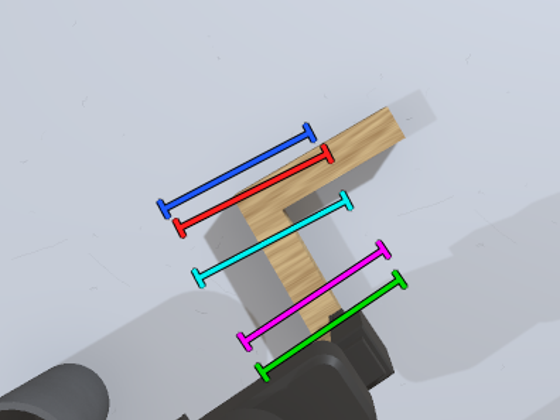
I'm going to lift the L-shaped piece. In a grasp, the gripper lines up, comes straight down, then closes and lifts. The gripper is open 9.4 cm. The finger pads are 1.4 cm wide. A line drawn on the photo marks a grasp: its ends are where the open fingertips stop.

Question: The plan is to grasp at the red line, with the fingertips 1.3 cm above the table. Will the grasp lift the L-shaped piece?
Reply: No
